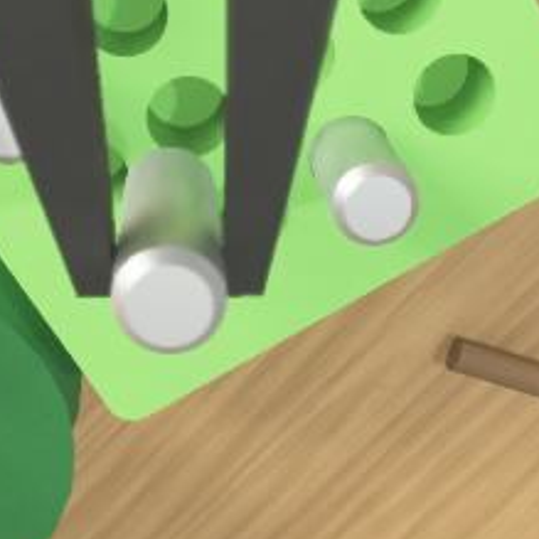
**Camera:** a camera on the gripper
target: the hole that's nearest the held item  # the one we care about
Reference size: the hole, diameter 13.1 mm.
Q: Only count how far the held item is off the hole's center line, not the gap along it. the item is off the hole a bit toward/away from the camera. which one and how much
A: away, 2.7 mm
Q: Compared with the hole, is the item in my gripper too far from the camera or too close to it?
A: It's too far from the camera.
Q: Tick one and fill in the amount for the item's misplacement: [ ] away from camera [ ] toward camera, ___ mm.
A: Away from camera, 2.7 mm
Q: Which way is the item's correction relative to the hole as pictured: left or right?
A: Right
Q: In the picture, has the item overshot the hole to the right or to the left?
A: It has overshot to the left.
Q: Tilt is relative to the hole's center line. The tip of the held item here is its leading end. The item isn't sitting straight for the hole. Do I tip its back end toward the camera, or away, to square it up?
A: Away
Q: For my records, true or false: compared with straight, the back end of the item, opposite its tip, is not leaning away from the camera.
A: True
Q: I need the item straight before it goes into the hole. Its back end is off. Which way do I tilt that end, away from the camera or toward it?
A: Away from the camera.
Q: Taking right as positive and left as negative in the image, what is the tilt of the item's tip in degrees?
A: 2°
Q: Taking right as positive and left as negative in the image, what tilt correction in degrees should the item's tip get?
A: -2°
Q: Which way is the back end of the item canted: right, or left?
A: It's canted left.
